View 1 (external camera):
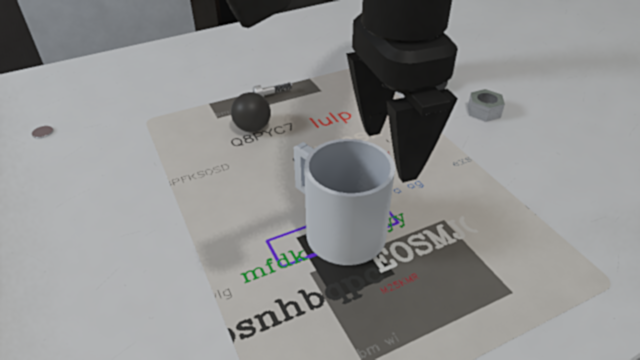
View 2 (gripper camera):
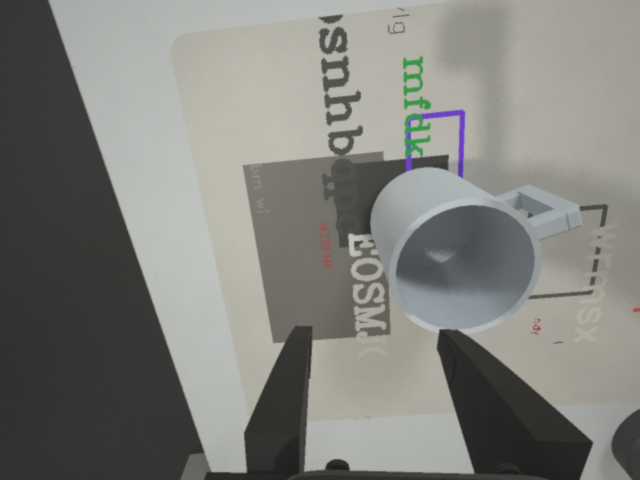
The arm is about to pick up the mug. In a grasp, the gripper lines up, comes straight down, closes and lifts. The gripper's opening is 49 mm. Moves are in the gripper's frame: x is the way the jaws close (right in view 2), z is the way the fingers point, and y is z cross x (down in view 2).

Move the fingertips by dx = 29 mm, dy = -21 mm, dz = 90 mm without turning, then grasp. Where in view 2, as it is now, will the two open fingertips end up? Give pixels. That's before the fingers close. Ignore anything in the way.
[365, 217] and [447, 219]

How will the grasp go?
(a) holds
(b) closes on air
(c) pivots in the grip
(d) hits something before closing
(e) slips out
a

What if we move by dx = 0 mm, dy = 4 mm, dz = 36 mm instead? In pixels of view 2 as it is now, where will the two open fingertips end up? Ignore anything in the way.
[315, 298] and [415, 300]

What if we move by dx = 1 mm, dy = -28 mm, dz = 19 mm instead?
[317, 251] and [436, 254]
